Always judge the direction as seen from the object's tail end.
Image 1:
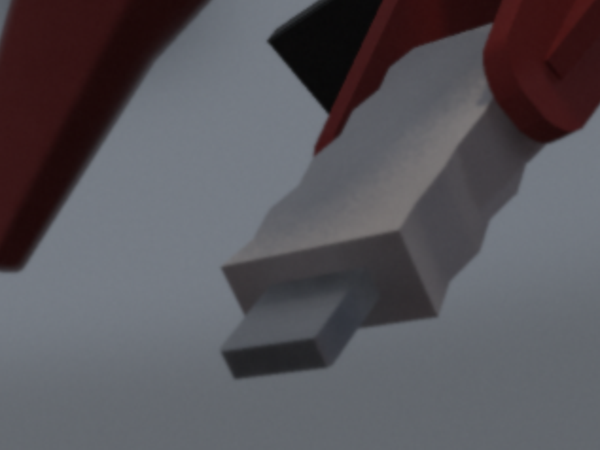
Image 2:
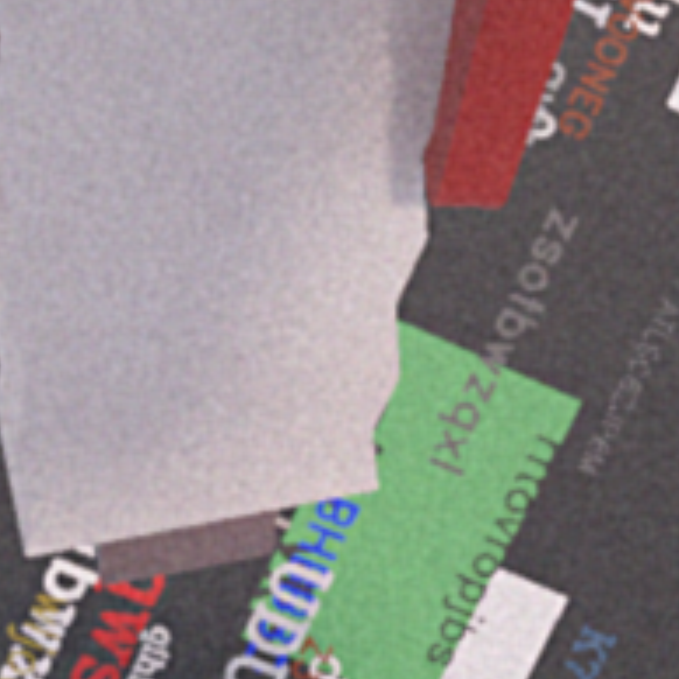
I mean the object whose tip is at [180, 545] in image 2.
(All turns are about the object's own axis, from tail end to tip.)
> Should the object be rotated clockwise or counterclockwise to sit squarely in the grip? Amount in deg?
Clockwise, 14°

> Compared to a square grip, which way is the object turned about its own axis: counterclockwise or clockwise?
Counterclockwise
